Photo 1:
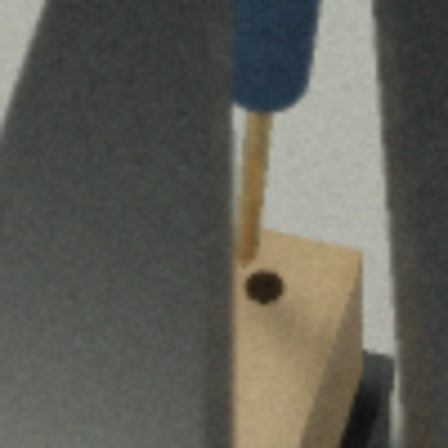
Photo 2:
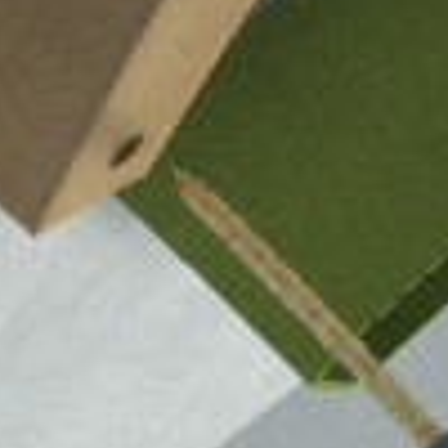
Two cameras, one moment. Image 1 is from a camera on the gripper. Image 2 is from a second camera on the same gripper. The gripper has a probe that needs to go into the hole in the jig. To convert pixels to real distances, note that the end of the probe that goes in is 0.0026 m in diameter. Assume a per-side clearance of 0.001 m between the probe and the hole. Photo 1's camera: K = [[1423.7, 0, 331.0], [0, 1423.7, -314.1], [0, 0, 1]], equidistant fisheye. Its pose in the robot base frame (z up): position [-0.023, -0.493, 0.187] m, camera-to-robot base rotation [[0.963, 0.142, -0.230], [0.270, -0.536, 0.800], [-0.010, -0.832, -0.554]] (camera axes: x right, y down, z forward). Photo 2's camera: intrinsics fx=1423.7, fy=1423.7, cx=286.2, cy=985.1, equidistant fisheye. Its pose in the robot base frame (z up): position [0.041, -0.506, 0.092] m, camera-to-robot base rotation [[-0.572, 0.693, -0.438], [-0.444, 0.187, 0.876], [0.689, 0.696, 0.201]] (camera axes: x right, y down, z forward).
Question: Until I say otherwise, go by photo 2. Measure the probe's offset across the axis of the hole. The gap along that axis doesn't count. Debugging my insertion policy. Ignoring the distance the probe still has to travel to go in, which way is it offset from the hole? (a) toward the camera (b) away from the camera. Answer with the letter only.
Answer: b
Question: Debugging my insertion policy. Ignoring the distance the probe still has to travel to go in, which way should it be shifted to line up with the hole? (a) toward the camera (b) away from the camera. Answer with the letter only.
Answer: a
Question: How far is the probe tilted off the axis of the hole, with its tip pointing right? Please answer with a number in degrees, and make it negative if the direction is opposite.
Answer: 1
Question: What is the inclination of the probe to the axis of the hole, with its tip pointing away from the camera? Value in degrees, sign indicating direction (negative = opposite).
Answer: 9
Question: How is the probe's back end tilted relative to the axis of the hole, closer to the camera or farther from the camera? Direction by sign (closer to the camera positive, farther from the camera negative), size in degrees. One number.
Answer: 9
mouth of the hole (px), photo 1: (264,286)
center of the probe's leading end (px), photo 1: (244,266)
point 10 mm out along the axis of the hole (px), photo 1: (259,236)
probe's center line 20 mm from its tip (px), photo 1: (253,178)
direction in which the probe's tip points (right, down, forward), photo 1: [-0.09, 0.75, 0.66]
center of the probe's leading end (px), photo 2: (170,169)
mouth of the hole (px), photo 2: (126,151)
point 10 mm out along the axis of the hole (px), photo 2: (200,221)
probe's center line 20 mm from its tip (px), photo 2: (311,311)
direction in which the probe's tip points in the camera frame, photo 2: [-0.65, -0.76, -0.05]
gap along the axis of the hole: 4 mm
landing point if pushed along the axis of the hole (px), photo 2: (141,141)
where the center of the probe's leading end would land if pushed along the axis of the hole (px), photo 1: (246,285)
